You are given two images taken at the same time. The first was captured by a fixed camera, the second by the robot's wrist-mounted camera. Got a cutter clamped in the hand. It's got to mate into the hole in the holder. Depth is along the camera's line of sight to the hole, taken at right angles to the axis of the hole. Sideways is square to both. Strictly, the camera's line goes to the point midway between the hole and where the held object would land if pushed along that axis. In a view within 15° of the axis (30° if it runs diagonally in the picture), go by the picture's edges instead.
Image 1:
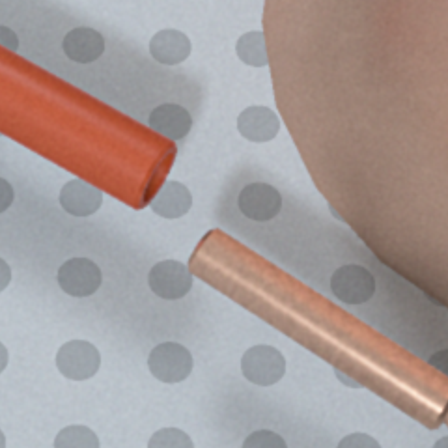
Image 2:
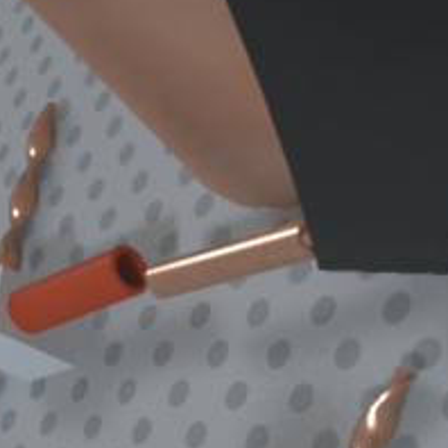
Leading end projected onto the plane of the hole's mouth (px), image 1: (132, 209)
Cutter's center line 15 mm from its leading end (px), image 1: (316, 323)
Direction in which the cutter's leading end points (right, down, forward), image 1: [-0.80, -0.53, 0.27]

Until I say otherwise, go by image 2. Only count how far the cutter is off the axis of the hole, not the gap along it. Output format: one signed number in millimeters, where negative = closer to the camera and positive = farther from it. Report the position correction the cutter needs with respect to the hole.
4.5

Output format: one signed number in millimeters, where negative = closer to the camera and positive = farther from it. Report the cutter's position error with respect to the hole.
-4.5
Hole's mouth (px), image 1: (158, 177)
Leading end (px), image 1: (199, 247)
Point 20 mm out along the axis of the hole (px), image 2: (215, 235)

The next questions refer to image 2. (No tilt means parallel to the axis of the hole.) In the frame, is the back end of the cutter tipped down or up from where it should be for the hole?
down

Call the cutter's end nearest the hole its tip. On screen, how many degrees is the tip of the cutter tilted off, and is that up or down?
4°, up
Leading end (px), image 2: (156, 282)
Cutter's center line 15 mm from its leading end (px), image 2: (226, 262)

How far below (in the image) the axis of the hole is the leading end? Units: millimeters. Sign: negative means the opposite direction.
3.3

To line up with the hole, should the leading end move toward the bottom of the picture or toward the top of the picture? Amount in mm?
3.3 mm up
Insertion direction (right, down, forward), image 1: [-0.83, -0.47, 0.30]

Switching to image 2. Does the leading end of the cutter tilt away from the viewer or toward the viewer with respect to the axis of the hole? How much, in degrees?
1° toward
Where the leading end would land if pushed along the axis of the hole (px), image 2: (122, 295)
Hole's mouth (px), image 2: (131, 269)
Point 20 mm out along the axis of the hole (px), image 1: (316, 266)
